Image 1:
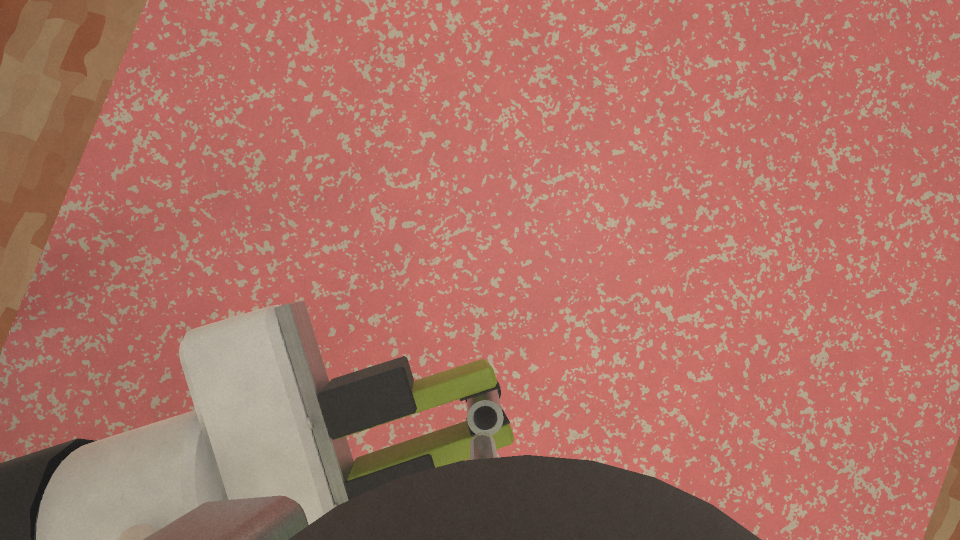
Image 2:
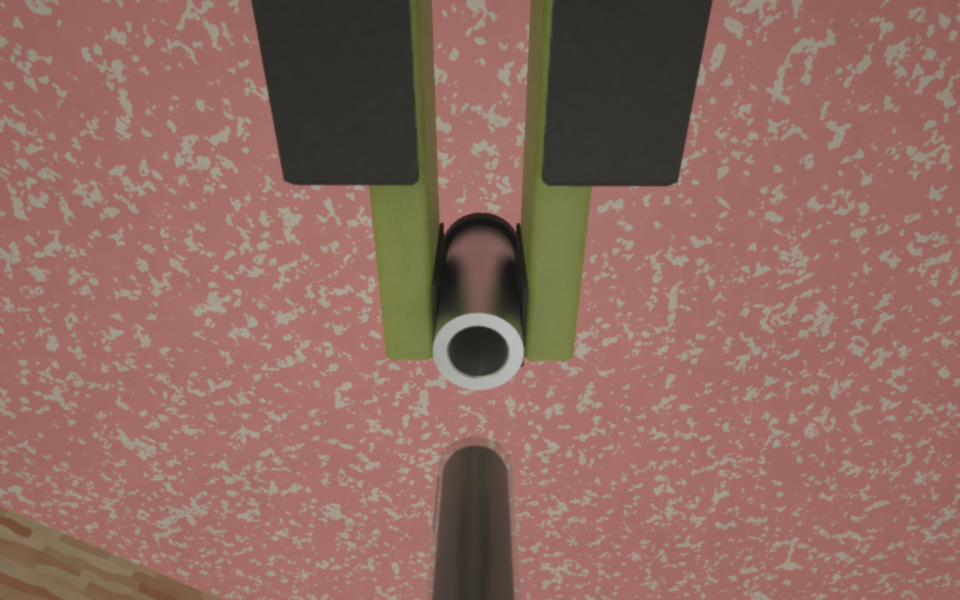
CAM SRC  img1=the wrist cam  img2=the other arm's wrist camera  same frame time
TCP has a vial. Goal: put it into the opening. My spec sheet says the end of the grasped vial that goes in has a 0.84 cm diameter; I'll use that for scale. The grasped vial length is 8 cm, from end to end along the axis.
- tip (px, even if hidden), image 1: (482, 444)
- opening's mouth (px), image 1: (485, 418)
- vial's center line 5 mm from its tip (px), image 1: (482, 449)
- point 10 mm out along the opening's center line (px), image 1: (486, 427)
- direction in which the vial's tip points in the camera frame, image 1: [-0.03, -0.01, 1.00]
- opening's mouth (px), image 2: (478, 352)
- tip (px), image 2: (475, 462)
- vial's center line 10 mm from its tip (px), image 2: (474, 537)
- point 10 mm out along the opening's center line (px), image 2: (476, 393)
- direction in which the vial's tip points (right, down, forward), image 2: [0.01, -0.47, 0.88]
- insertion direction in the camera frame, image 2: [0.02, -0.46, 0.89]
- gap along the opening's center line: 25.3 mm
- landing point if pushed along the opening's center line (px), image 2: (478, 342)
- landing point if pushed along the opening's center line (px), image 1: (480, 419)

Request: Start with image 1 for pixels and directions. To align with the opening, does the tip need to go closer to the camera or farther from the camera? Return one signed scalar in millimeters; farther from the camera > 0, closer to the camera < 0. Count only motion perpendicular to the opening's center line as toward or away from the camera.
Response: -0.3
